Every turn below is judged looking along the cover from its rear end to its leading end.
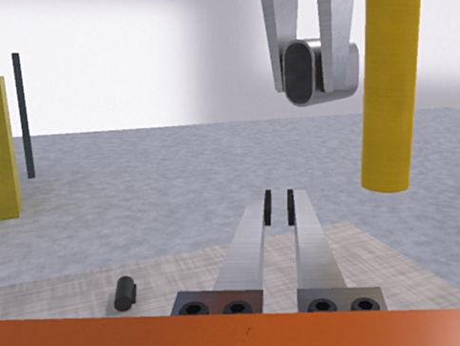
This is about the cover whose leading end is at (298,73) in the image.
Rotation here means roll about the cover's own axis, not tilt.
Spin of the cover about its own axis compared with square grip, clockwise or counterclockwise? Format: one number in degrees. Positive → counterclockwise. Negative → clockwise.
5
